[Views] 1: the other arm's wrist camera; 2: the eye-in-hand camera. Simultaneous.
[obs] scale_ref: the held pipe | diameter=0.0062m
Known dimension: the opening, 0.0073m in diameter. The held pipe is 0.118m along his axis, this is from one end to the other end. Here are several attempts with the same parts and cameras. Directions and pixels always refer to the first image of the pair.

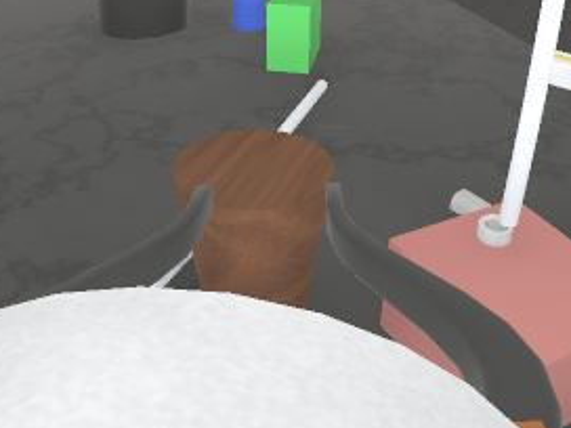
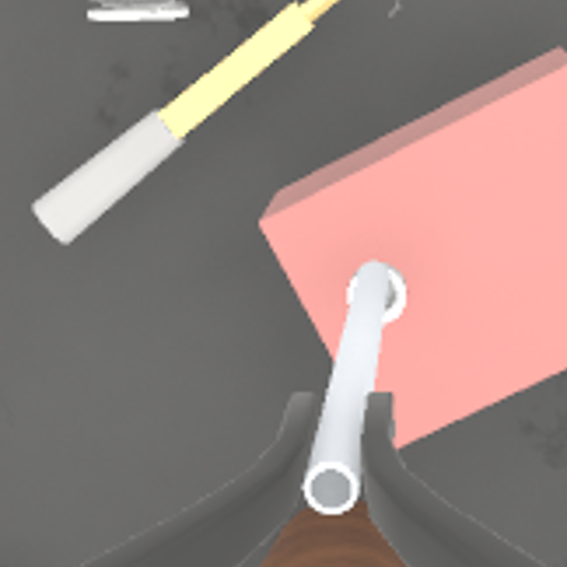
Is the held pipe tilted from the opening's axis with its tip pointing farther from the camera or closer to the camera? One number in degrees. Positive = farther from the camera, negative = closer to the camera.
-1

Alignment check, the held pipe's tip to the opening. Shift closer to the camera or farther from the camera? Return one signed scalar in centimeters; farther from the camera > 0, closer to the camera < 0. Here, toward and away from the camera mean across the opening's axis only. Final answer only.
-0.19

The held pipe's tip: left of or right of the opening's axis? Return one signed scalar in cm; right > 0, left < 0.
+0.35
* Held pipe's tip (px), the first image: (507, 221)

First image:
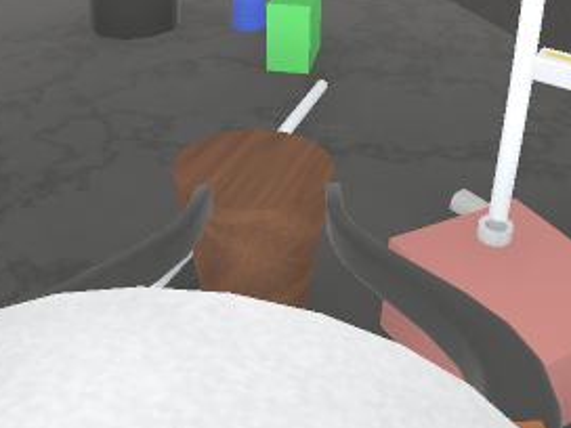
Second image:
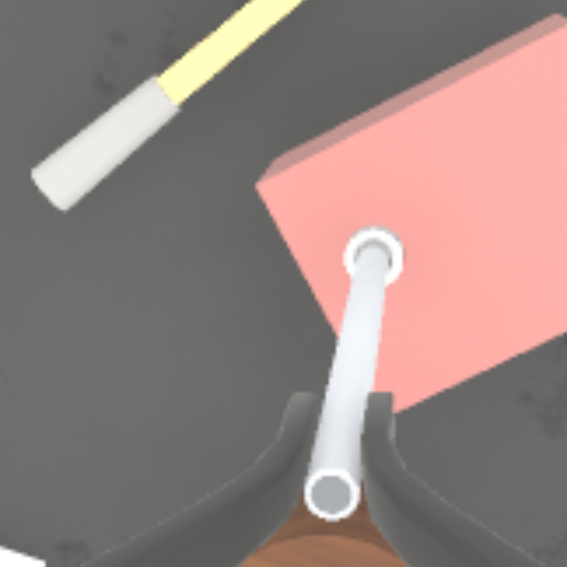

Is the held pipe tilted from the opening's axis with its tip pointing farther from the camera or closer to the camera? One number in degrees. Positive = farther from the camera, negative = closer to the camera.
0

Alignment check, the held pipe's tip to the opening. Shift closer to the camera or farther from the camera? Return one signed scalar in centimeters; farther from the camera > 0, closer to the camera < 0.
-0.01

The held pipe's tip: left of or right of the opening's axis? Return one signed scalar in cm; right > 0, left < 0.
0.00
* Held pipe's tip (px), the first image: (497, 215)
